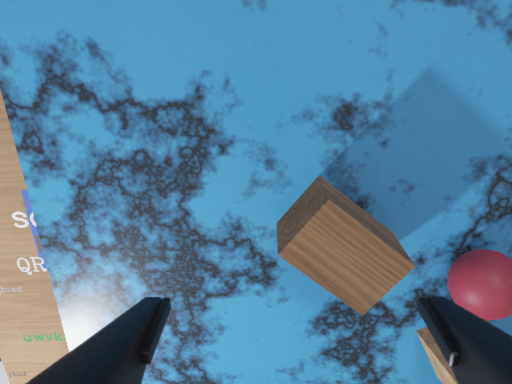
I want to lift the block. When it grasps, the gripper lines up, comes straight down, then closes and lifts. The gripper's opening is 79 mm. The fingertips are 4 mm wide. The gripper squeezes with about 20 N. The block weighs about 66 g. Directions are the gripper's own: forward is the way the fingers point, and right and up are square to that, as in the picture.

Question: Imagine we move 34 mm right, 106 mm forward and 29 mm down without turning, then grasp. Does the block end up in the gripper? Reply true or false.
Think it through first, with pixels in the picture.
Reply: Open fingertips: (273, 235) and (406, 234)
Their height above the table: 20 mm
Way in: clear.
The fingers overlap it by 22 mm from their tips.
Width at the pads: 70 mm
Once gripped, the pads press on it about 15° from head-on.
Weight: about 66 g
Center of mass: (340, 242), 5 mm horizontally from the middle of where it's gripped
The pads can hold that.
Answer: true

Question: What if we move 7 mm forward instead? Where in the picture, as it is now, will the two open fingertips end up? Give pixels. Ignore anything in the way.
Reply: (176, 289) and (409, 289)

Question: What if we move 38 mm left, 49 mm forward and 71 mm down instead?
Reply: (133, 362) and (289, 362)

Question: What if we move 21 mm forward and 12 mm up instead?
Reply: (181, 240) and (399, 238)

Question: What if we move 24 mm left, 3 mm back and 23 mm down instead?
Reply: (105, 364) and (338, 366)

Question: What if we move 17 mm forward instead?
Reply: (181, 274) and (400, 274)

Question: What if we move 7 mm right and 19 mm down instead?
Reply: (195, 348) and (430, 349)

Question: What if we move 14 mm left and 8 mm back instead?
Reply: (119, 318) and (378, 318)
